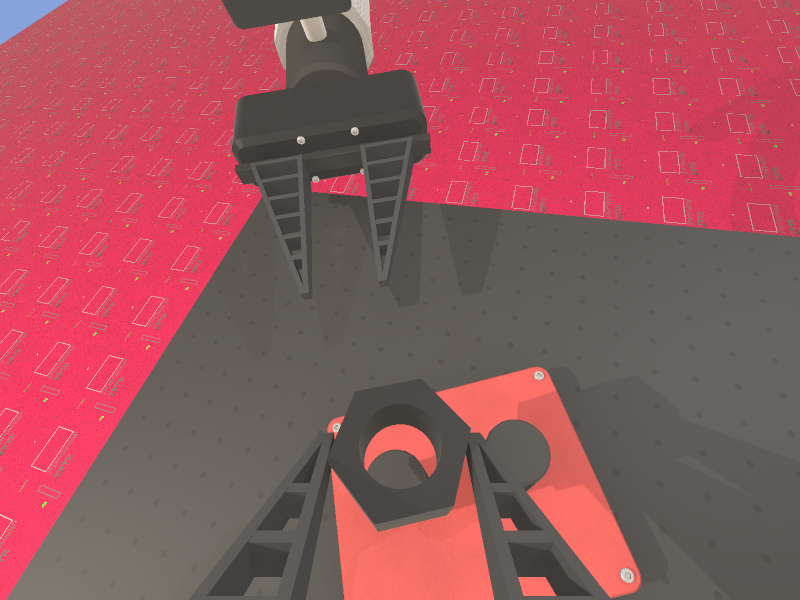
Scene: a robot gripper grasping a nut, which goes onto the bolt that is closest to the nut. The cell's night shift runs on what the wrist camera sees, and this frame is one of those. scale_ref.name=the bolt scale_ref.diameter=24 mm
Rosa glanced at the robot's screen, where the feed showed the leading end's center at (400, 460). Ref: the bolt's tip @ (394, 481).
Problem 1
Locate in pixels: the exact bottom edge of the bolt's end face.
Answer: (394, 515)
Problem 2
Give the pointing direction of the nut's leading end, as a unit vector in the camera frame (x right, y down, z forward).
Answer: [0.00, 0.59, 0.81]
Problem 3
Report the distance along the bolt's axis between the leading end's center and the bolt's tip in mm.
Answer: Hard to tell from nearly end-on: roughly 6 to 23 mm. A look from the side would help.
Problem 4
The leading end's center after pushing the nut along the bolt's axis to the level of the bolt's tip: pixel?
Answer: (406, 467)
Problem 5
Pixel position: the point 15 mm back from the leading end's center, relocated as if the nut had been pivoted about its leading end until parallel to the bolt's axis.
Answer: (393, 451)
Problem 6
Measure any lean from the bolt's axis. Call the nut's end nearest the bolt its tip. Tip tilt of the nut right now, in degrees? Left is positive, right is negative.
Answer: +8°
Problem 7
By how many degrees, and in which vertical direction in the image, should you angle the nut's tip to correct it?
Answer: 4° up
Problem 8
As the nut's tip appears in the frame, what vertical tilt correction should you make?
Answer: Tip tilted up
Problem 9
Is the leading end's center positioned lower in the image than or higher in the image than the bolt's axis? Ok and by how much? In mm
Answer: 4.9 mm higher
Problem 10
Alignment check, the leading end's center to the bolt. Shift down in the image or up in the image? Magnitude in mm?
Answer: 4.9 mm down
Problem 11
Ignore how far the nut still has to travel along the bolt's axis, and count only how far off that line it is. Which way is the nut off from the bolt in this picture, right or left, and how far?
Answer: Right, 4.3 mm
